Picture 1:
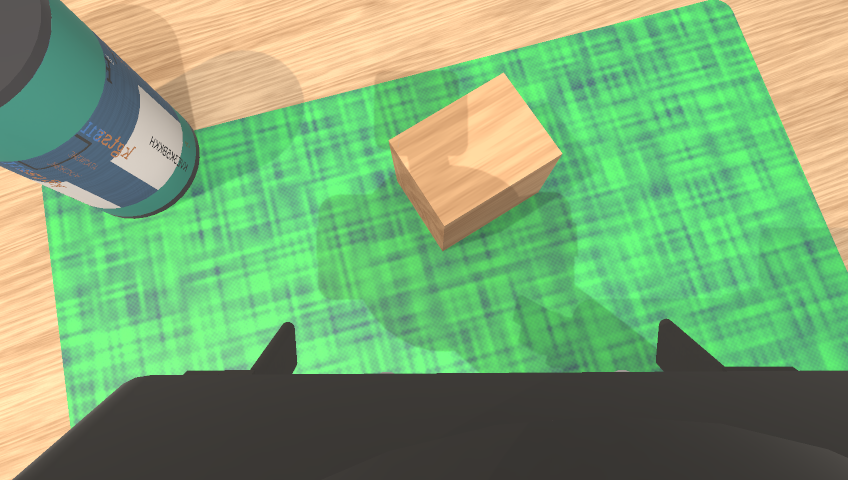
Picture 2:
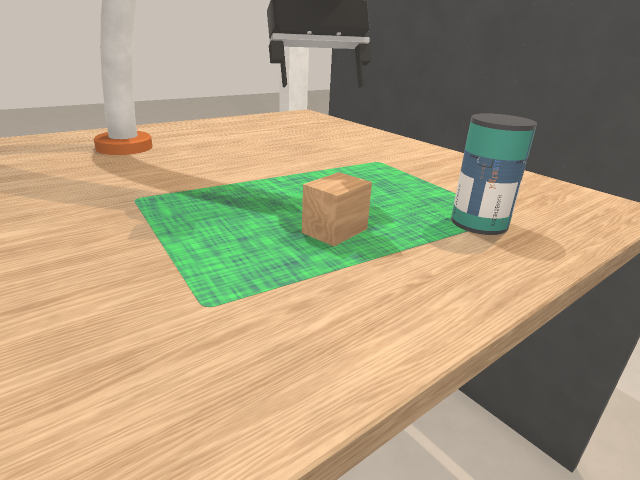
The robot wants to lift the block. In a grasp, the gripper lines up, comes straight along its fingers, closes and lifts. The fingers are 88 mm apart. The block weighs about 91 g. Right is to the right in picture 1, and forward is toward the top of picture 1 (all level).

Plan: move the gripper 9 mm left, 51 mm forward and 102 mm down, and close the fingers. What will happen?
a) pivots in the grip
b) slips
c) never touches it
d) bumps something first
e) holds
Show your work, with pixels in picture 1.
Open fingertips: (339, 233) and (535, 230)
Their height above the table: 39 mm
Way in: clear.
The fingers overlap it by 15 mm from their tips.
They meet a corner or a slope.
That's too steep for friction to hold.
Answer: b

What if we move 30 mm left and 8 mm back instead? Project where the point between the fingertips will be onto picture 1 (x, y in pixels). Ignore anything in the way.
(354, 375)

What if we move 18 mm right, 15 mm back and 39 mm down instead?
(524, 394)

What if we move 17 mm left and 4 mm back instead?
(404, 359)

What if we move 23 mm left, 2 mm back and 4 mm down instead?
(381, 350)

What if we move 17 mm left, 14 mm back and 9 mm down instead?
(407, 397)

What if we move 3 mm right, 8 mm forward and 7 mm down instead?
(486, 310)

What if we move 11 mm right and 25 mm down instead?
(508, 344)

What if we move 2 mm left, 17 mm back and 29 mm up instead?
(475, 431)
